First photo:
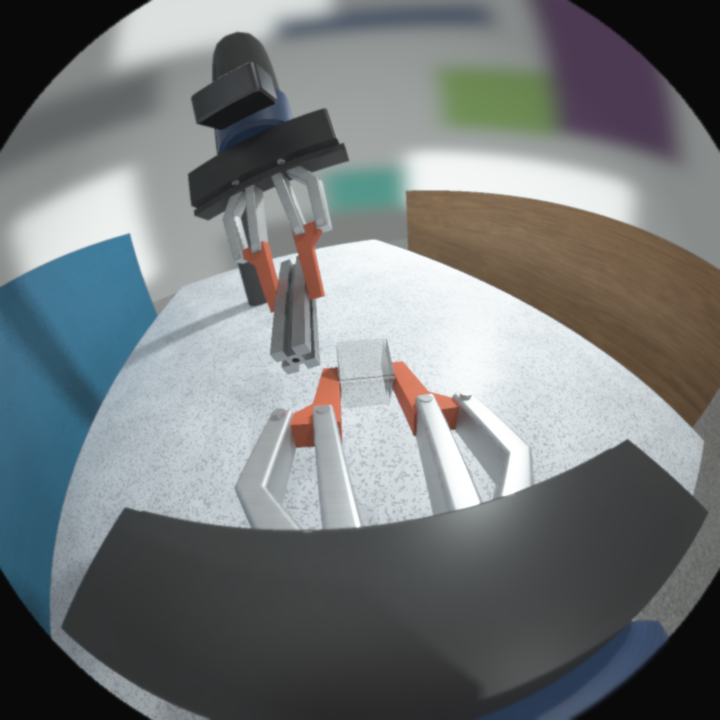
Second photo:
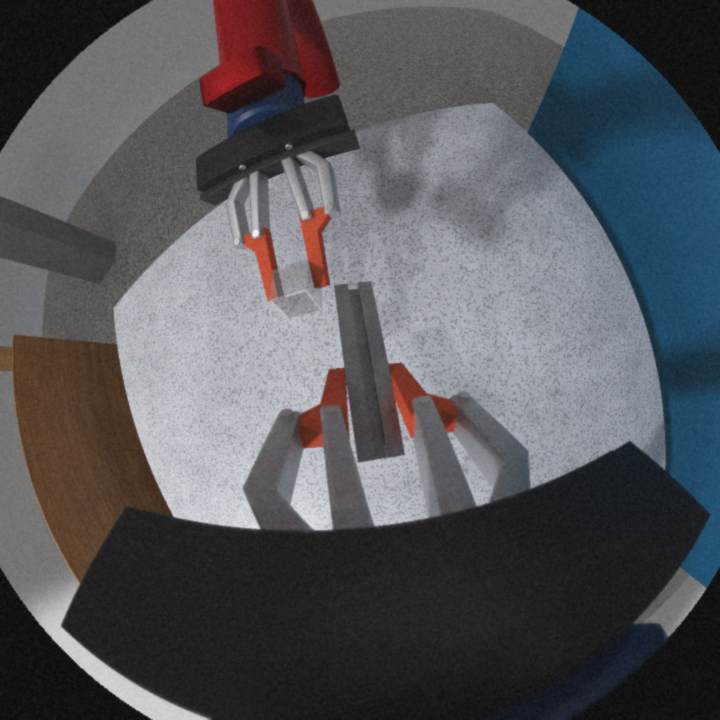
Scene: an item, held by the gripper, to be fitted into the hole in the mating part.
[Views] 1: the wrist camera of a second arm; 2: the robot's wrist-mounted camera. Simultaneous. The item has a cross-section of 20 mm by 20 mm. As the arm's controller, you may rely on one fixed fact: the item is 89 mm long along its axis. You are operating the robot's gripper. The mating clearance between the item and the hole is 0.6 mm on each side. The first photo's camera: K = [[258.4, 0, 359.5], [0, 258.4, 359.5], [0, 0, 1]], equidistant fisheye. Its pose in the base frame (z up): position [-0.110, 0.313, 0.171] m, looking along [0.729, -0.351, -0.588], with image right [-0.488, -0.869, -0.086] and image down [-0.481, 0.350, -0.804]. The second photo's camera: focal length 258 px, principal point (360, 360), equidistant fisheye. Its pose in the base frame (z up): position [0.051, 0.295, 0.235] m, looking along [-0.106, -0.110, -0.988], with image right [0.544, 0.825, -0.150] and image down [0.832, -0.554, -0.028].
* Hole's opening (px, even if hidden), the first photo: (361, 354)
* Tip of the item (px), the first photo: (295, 360)
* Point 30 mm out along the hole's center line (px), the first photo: (356, 313)
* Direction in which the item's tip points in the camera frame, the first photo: [0.15, 0.79, -0.59]
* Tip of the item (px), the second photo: (352, 293)
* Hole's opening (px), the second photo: (296, 305)
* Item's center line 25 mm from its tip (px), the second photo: (359, 332)
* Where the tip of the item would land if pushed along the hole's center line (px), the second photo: (352, 292)
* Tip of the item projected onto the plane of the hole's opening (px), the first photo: (295, 361)
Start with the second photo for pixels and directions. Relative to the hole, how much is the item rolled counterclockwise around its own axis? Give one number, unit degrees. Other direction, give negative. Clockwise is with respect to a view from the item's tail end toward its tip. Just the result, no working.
-15
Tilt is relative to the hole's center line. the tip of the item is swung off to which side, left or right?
left
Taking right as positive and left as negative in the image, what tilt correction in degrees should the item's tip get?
3°
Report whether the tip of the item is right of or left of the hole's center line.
Right
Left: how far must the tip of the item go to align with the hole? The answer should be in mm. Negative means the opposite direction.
32.7
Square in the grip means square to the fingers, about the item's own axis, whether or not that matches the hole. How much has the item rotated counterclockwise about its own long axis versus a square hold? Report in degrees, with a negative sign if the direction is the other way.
0
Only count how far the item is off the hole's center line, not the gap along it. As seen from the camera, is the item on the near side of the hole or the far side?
near
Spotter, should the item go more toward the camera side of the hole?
No
